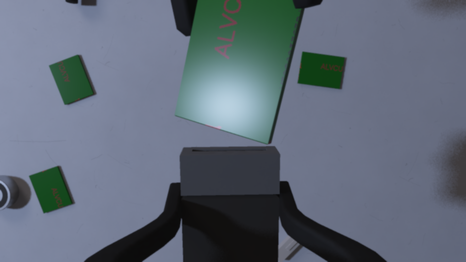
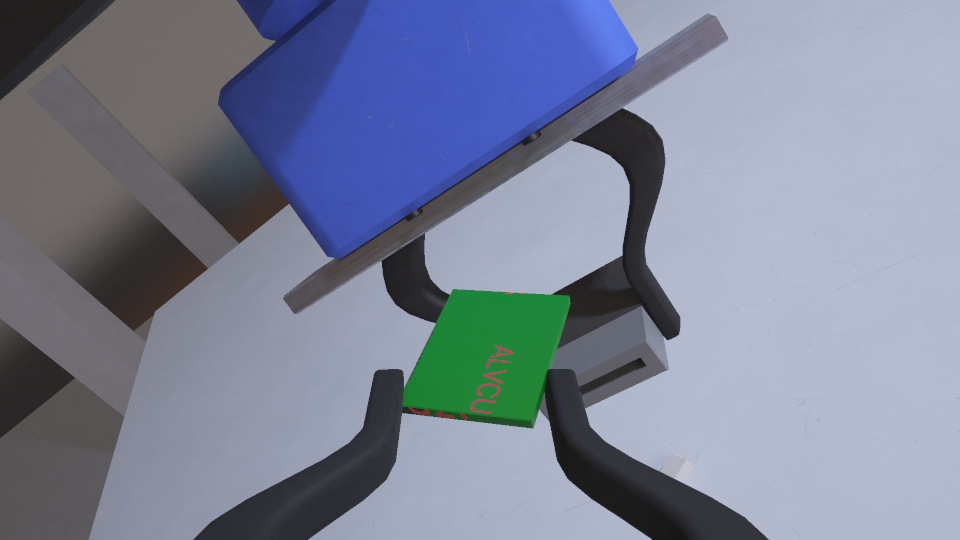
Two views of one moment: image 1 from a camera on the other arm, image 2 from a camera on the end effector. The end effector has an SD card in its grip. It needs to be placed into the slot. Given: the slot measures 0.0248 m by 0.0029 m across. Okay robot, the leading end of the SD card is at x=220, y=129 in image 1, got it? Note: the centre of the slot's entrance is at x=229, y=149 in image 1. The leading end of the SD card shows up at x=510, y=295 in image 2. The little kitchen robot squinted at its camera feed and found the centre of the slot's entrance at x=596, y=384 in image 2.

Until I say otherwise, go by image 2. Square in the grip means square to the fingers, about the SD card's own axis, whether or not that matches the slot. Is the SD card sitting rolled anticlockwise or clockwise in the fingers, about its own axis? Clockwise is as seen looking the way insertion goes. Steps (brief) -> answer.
Across its leading end, its midline runs from x=454, y=292 to x=570, y=299
Square in the fingers, that would run from x=453, y=283 to x=570, y=307
So it's rolled about 11° anticlockwise
Answer: anticlockwise
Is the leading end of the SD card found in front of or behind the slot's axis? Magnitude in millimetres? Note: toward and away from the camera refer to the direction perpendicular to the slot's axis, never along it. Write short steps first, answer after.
Image 2: leading end at x=510, y=295, slot at x=596, y=384
Image 1: leading end at x=220, y=129, slot at x=229, y=149
Let g be the gap along the axis, d the offset away from image 2's camera, and s the offset to the right in image 2
s ≈ -19.1 mm
In image 2 it looks -17.6 mm out along the axis: 0.62 g + 0.78 d + 0.07 s = -17.6
In image 1 it looks 4.6 mm out along the axis: 0.97 g + 0.2 d + 0.14 s = 4.6
Solving: g = 14.1 mm, d = -32.1 mm
Answer: 32.1 mm in front
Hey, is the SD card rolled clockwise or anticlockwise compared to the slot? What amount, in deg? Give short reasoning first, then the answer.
Across its leading end, its midline runs from x=454, y=292 to x=570, y=299
Matched to the slot, that would run from x=465, y=314 to x=559, y=275
So it's rolled about 29° clockwise
Answer: 29° clockwise
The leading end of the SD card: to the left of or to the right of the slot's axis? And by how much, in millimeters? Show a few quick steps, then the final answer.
Leading end at x=510, y=295, slot at x=596, y=384
Gap along the axis ≈ 14.0 mm
Pushed straight in, it lands at x=515, y=261
Its miss has a component of 85.8 px to the left
Scale that way ≈ 4.49 px/mm
Offset = 85.8 / 4.49 = 19.1 mm
Answer: 19.1 mm left
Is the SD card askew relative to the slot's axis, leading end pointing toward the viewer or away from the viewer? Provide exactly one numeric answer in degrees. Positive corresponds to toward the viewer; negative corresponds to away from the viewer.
9
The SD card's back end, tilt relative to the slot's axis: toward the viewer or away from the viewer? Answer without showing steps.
away
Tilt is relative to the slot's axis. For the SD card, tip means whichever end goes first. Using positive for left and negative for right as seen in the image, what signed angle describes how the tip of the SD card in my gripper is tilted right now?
-10°
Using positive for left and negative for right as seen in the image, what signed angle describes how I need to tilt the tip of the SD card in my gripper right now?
10°
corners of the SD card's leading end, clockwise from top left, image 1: x=174, y=115, x=179, y=115, x=271, y=144, x=267, y=144
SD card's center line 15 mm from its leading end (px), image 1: x=235, y=62
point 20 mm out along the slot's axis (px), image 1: x=229, y=89
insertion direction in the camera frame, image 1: [0.01, 0.98, 0.18]
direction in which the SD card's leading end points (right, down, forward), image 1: [-0.22, 0.96, 0.15]
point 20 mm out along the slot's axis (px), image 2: x=599, y=444
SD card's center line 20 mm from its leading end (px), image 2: x=482, y=366
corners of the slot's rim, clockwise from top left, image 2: x=549, y=401, x=640, y=357, x=646, y=366, x=555, y=409
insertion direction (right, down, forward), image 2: [0.12, -0.49, 0.86]
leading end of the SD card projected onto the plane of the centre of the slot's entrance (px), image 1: x=220, y=188
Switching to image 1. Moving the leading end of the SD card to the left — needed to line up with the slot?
no
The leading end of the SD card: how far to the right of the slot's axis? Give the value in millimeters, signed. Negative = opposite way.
-2.5
